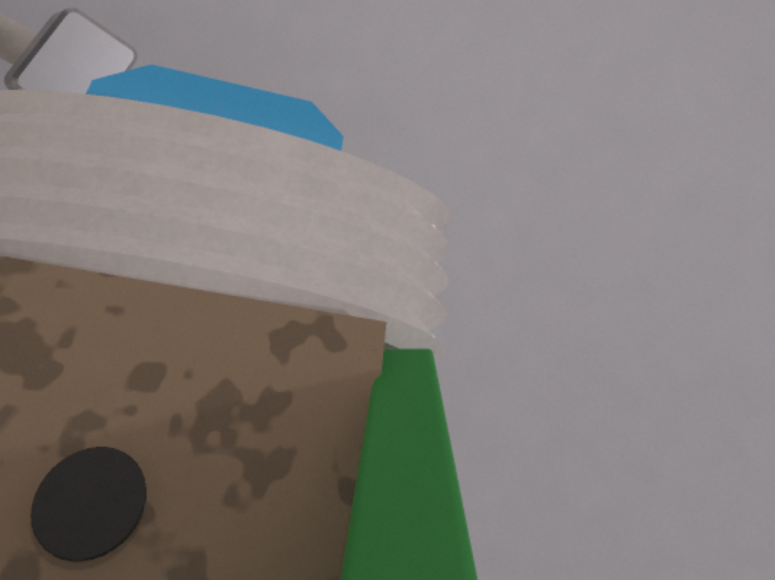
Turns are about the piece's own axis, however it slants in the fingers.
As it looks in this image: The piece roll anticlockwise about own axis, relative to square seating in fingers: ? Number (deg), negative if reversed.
-19
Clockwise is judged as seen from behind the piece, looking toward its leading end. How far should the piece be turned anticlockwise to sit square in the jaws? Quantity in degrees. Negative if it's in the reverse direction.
19
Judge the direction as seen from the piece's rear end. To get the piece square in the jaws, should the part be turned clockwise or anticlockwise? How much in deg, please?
19° anticlockwise
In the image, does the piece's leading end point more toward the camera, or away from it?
away
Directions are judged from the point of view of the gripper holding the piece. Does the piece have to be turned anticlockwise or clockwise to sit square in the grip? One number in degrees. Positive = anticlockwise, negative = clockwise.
19
